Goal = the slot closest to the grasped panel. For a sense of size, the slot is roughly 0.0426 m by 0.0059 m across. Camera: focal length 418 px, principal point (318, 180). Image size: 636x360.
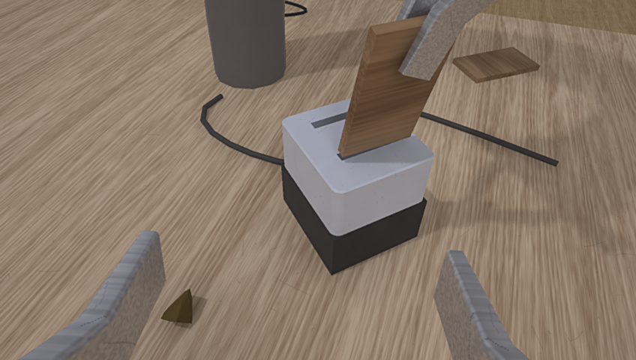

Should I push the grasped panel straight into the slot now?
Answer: Not yet. Swing the grasped panel's top 8° to the left and 10° away from the viewer, pivoting on its tip. Twist it 2° anticlockwise, as seen from its top. Move the grasped panel 0.0010 m to the left and 0.0034 m away from the viewer. Then guide it straight in.
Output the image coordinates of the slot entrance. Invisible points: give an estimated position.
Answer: (372, 145)
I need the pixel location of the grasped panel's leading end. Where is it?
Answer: (374, 143)
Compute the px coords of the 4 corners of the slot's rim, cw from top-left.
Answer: (336, 154), (401, 131), (407, 137), (341, 160)
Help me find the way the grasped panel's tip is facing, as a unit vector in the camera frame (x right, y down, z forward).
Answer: [-0.12, 0.55, 0.82]
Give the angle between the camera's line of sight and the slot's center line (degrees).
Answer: 50
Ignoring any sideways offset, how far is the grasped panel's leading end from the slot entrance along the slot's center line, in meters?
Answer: 0.0046 m
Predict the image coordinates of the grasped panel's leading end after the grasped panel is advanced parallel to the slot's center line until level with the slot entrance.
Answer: (373, 149)
